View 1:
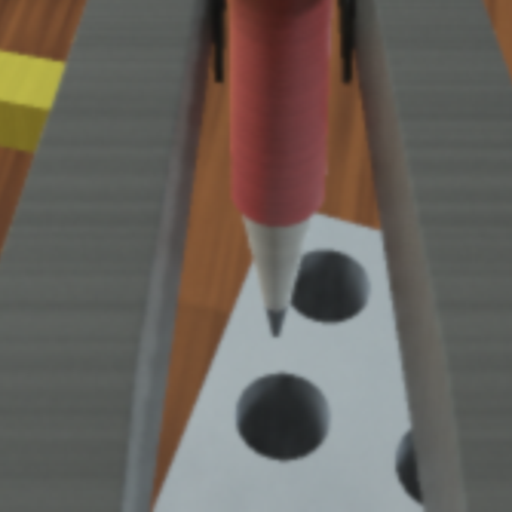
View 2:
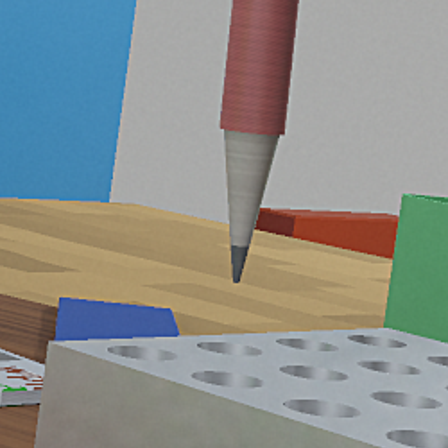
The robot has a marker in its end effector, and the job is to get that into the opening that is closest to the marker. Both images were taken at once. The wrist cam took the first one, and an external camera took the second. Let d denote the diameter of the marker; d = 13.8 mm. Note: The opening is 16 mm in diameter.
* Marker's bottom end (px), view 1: [275, 333]
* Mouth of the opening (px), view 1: [282, 415]
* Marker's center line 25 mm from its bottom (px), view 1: [277, 224]
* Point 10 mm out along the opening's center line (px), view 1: [286, 378]
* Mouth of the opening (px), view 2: [228, 379]
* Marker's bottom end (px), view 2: [236, 282]
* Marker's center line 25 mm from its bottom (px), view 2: [248, 166]
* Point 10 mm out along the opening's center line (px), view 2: [234, 333]
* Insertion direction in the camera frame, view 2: [-0.14, 0.99, 0.04]
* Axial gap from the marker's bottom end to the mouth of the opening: 21 mm
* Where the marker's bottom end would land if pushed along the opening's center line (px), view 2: [222, 380]
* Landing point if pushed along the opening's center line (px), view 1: [269, 413]
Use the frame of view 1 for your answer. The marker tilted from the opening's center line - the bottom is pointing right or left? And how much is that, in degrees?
2.3° right
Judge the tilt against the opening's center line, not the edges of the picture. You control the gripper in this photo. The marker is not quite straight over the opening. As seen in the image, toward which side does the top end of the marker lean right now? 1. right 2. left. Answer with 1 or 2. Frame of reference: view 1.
2
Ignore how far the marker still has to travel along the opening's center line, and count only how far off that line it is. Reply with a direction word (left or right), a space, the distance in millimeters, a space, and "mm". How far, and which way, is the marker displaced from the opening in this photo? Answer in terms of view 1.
left 2 mm
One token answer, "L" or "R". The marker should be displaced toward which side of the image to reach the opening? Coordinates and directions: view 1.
R
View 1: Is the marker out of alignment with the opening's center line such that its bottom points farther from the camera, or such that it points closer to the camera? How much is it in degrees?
0.8° closer
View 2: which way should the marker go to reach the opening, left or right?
right
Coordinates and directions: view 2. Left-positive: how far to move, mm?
-1 mm
